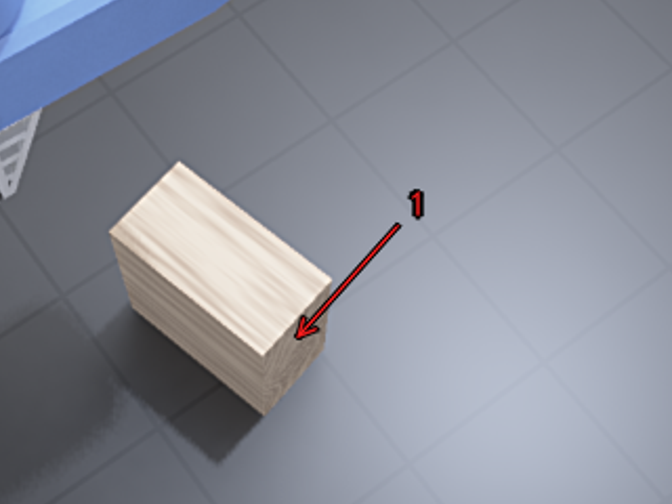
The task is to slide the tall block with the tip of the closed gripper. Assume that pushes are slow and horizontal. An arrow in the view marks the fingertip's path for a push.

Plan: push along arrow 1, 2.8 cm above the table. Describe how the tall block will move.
It slides, and turns clockwise by about 30° (seen from above).
